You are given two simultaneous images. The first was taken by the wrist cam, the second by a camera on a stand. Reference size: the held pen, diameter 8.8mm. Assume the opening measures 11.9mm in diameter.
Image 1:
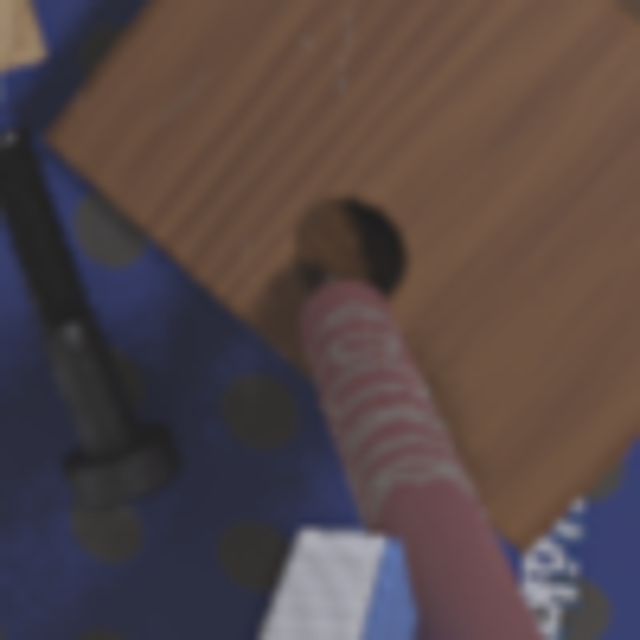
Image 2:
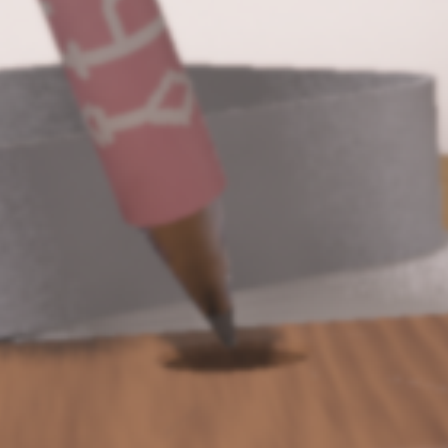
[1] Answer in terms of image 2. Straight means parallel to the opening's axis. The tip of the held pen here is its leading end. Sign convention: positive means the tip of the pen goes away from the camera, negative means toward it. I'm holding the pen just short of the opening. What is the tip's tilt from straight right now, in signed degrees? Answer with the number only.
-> 15
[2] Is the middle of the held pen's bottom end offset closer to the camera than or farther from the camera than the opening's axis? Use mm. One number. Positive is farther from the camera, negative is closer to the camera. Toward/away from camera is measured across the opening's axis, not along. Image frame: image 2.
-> 3.2
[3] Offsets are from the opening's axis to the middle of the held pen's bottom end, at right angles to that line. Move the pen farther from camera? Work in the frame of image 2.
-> No
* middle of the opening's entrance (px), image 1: (348, 256)
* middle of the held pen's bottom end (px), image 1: (329, 279)
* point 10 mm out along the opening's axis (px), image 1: (322, 285)
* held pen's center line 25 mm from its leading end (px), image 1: (362, 366)
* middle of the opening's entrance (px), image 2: (234, 356)
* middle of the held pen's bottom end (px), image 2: (231, 345)
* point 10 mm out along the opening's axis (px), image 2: (227, 233)
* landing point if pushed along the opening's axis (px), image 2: (231, 348)
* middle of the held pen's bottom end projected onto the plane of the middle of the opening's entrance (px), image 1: (330, 278)
